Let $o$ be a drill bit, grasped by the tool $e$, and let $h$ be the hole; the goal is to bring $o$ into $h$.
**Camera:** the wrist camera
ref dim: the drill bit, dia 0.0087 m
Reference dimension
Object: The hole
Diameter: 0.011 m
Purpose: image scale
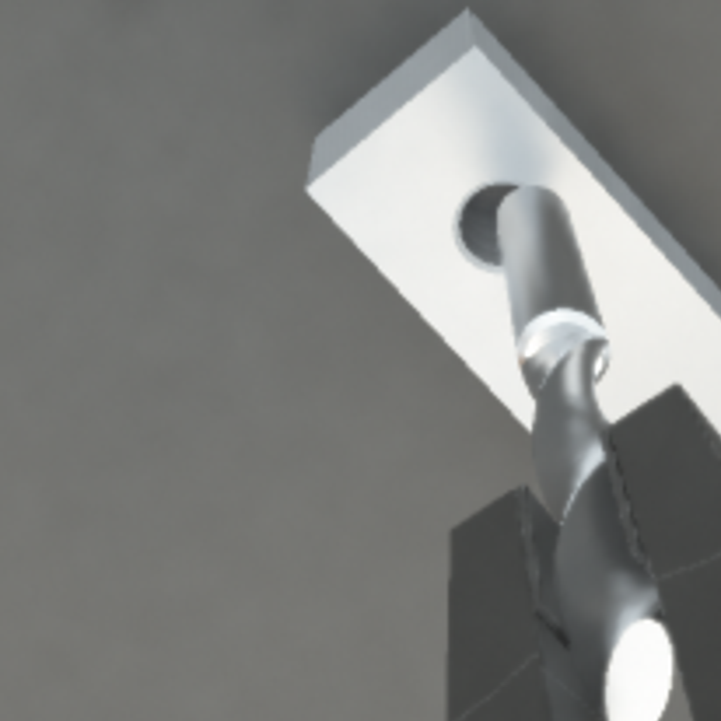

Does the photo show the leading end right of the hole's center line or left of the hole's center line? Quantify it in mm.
3.8 mm right
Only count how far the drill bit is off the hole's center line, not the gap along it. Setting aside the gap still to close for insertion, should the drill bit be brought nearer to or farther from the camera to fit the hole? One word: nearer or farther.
farther
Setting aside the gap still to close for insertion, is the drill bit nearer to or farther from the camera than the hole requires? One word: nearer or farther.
nearer
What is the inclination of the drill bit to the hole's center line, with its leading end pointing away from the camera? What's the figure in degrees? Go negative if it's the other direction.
1
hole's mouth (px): (503,227)
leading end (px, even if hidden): (532,218)
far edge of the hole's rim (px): (511,267)
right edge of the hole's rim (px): (546,218)
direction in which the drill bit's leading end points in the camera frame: [0.10, -0.24, 0.97]
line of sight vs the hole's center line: 19 degrees
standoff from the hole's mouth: 10.4 mm
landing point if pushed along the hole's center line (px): (526,191)
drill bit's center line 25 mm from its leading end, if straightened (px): (551,295)
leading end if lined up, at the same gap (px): (508,255)
